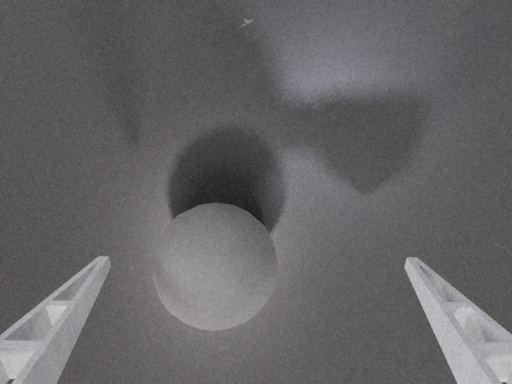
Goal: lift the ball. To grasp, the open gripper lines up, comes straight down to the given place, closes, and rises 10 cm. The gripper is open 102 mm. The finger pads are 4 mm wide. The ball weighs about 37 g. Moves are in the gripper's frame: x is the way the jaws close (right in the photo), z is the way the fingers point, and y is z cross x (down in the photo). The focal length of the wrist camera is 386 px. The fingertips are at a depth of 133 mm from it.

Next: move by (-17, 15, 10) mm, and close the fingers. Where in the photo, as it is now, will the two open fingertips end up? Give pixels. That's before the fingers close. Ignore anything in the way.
(82, 276) and (345, 278)

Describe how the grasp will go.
It's held firmly, and lifts cleanly.
